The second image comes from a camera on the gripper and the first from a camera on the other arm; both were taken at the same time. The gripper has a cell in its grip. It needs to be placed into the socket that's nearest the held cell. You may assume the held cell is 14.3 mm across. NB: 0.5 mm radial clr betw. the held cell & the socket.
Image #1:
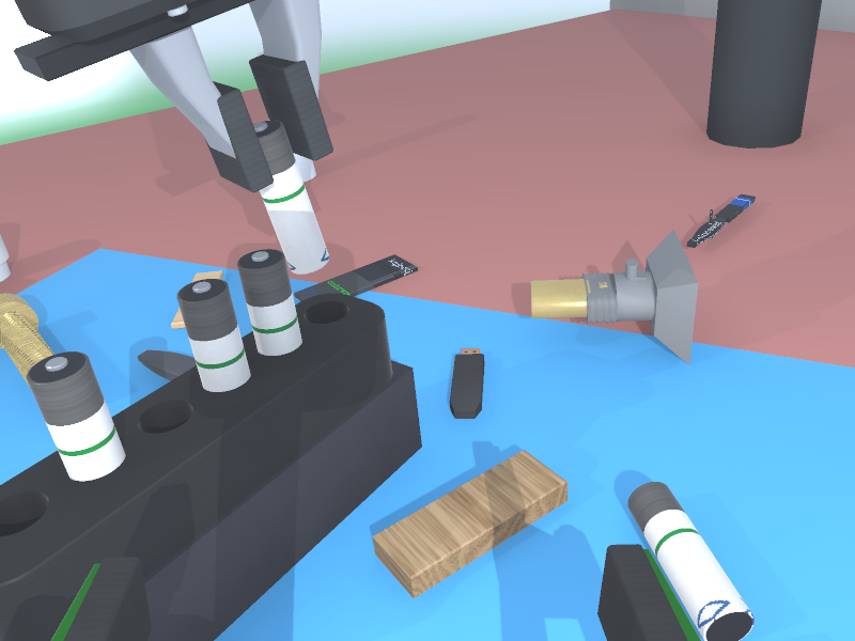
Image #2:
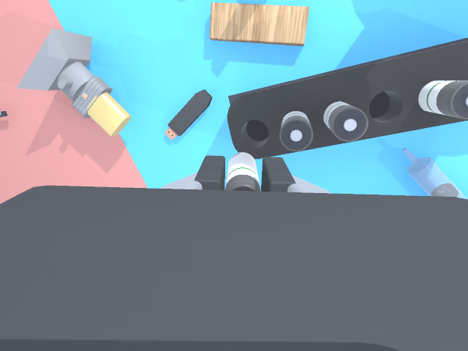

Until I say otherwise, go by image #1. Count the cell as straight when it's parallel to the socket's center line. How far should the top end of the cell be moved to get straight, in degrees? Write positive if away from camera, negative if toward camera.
+4°
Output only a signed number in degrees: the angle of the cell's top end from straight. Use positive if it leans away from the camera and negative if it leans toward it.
-4
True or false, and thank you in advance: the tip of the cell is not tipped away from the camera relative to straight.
False
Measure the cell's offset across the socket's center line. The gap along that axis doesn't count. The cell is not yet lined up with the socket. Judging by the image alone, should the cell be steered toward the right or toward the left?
Toward the right
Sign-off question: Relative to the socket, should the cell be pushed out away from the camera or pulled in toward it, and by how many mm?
In toward the camera, 15 mm
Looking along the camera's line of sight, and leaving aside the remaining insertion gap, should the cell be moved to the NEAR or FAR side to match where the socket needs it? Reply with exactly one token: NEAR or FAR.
NEAR
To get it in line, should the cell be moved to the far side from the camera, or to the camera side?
To the camera side, 15 mm.
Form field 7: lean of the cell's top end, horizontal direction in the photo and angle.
Left, 9°
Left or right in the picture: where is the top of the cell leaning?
Left
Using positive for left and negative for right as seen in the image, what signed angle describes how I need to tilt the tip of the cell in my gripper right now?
9°
